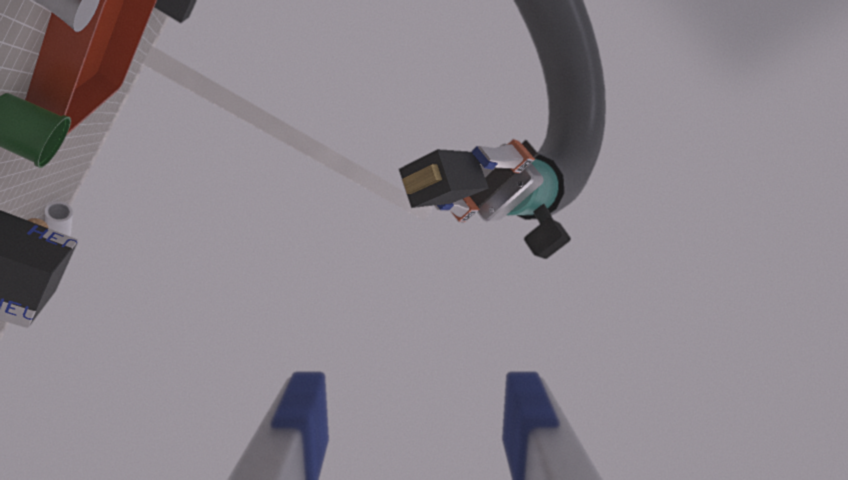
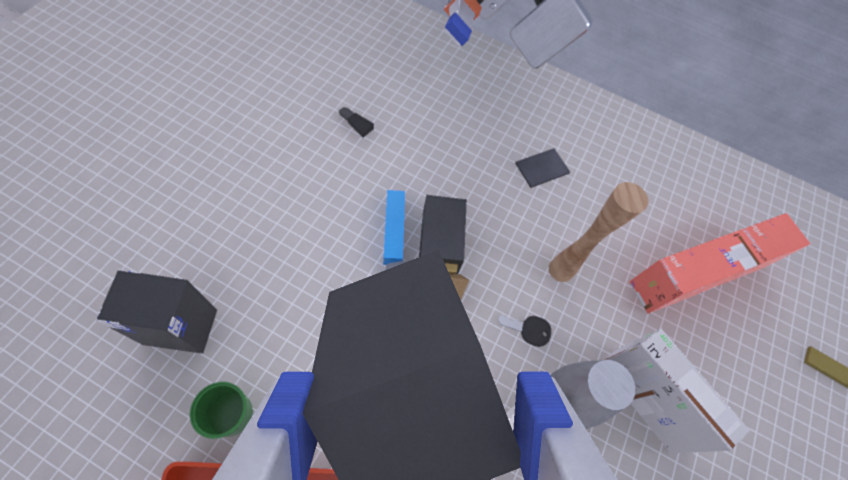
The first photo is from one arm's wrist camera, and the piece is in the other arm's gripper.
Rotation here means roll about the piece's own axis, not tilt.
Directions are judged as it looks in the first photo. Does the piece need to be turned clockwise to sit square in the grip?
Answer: no
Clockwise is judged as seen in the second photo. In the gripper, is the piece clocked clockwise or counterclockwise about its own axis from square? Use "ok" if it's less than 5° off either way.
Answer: counterclockwise
